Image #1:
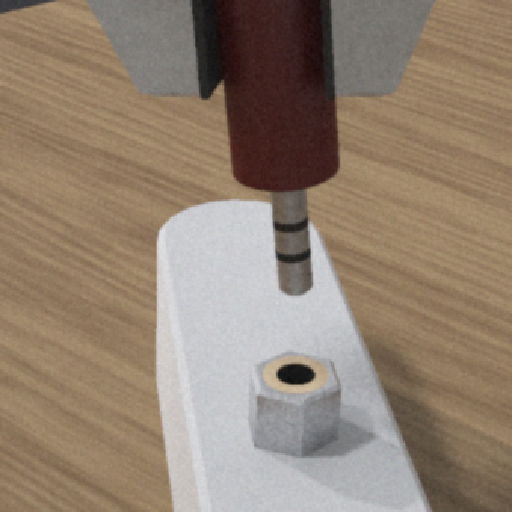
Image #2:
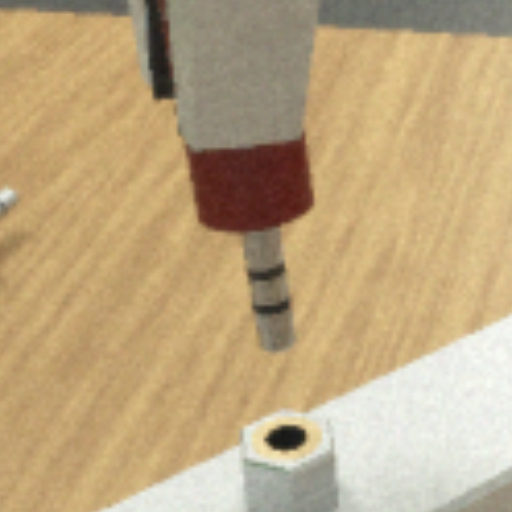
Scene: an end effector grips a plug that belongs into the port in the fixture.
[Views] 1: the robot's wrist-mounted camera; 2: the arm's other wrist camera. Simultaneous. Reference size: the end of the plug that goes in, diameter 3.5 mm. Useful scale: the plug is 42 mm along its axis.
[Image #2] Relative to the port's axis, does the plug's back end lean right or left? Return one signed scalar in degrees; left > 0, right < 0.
4
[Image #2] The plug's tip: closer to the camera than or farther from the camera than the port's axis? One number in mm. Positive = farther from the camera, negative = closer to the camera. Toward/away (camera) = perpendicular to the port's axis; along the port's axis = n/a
0.5
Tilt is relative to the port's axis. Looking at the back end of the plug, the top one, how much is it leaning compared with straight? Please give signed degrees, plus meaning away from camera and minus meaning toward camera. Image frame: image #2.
+6°
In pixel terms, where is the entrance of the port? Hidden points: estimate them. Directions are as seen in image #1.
(295, 374)
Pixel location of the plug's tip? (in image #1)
(296, 289)
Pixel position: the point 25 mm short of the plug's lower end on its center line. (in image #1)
(277, 62)
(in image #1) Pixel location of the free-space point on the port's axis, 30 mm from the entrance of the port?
(311, 111)
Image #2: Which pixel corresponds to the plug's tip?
(278, 346)
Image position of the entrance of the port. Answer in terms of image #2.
(286, 438)
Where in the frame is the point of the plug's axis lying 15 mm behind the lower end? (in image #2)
(254, 197)
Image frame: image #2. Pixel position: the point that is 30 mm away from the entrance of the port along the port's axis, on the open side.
(264, 156)
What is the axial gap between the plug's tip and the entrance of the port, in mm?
10.2 mm
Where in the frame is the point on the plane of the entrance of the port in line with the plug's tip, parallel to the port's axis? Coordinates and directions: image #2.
(285, 435)
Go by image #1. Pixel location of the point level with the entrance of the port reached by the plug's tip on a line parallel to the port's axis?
(291, 374)
